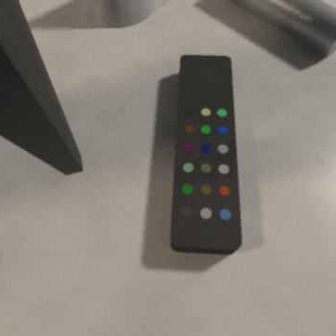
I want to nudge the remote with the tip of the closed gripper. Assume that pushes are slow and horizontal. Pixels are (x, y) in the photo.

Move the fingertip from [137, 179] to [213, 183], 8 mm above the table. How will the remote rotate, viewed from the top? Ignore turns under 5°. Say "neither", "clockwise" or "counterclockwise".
counterclockwise
